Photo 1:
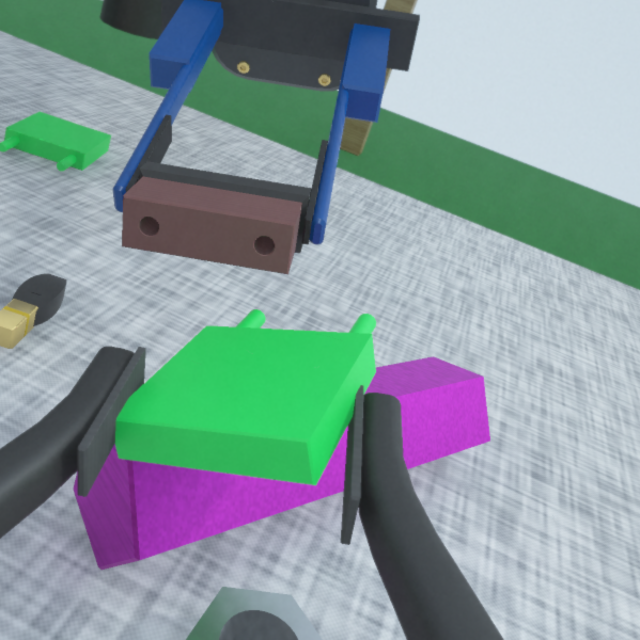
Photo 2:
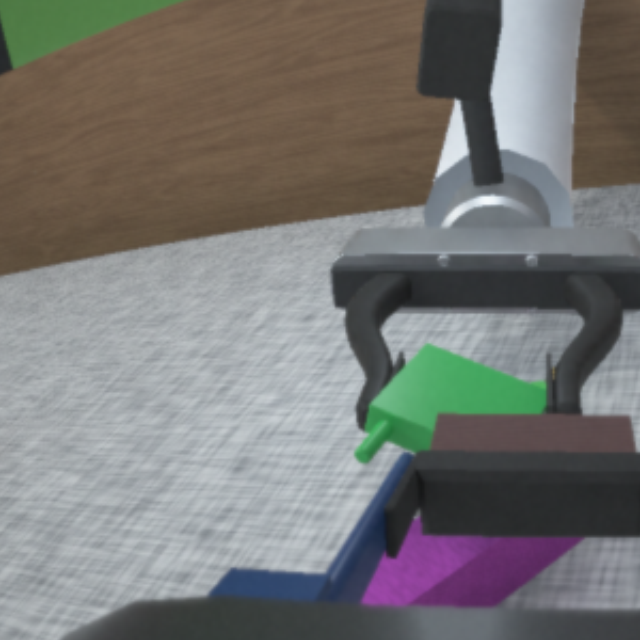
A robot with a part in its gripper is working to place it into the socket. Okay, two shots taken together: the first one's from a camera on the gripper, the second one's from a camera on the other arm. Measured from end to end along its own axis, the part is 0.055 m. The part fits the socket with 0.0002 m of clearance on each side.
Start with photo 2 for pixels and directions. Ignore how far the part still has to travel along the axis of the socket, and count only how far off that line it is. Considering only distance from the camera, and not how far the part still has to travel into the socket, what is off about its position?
It is too far from the camera
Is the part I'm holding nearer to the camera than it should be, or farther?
It's farther than it should be.
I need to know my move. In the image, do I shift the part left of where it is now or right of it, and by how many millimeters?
Right of it, 26 mm
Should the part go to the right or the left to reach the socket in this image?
The right
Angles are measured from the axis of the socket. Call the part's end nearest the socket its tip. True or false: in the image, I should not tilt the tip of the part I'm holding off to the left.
True
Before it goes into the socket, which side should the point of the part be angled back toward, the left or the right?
It should be angled back toward the right.
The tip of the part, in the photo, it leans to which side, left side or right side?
left
